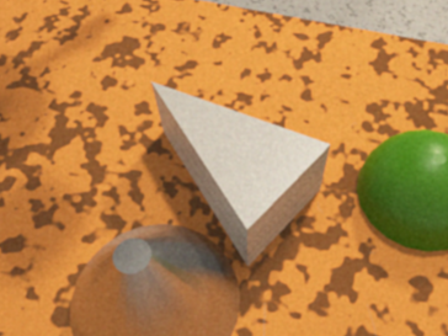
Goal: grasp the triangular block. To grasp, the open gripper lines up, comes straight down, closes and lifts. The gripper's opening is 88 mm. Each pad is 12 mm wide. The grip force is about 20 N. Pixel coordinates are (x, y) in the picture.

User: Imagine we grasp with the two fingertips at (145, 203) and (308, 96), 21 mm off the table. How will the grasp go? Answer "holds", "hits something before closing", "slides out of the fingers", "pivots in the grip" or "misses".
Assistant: holds
